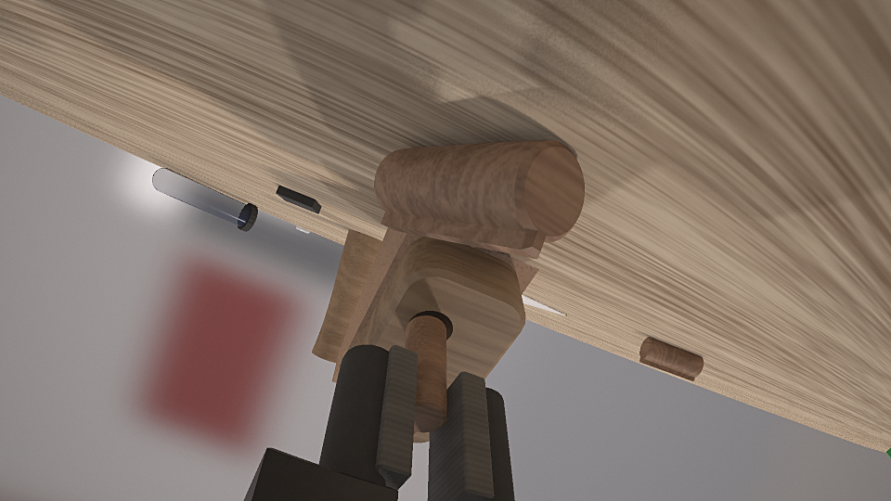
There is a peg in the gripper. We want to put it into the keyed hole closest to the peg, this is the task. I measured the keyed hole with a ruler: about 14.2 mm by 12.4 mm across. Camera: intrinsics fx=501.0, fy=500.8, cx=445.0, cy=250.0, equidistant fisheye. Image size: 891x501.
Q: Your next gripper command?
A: Shift the peg 1 mm right and 1 mm farther from the camera. Then slide it straight in.
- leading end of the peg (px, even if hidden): (426, 329)
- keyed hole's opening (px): (430, 328)
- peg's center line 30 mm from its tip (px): (422, 415)
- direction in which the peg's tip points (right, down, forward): [0.00, -0.52, 0.86]
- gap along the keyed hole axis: 1 mm
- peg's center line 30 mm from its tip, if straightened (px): (422, 414)
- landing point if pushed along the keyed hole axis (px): (426, 326)
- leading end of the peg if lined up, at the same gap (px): (430, 332)
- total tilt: 0 degrees
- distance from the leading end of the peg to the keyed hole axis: 1 mm
